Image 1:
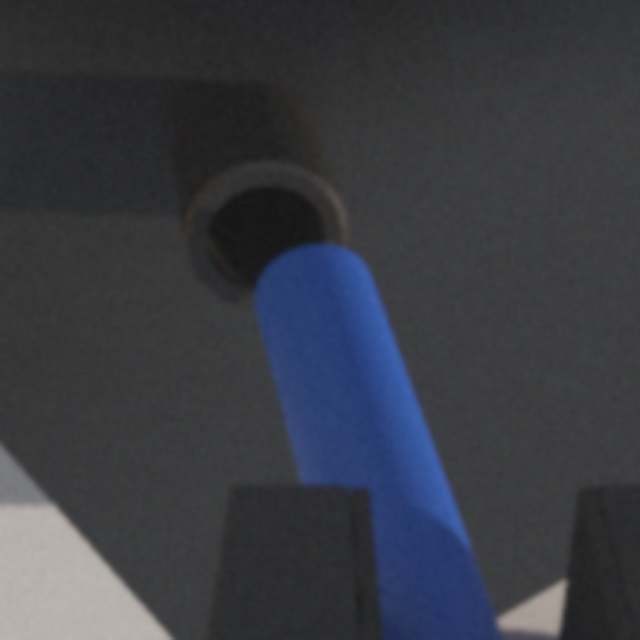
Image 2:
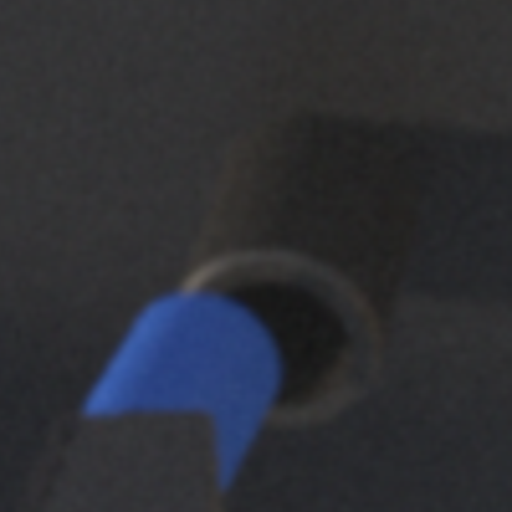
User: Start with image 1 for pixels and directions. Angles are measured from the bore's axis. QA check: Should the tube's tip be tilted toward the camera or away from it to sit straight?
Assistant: The tip should be tilted 7° away from the camera.
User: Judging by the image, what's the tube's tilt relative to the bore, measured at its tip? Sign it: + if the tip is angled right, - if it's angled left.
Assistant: -3°
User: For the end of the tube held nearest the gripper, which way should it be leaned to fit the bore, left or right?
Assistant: left
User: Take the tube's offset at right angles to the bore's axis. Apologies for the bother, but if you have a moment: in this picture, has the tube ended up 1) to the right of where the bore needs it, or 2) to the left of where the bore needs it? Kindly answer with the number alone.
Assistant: 1
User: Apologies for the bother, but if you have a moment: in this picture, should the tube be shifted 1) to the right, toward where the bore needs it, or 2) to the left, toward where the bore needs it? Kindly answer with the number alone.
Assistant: 2
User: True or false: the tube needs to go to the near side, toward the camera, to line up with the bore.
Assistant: True
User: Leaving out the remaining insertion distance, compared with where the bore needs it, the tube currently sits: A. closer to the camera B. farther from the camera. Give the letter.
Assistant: B
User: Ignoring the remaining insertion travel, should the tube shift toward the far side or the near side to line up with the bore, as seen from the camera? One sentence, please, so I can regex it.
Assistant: It should shift toward the near side.
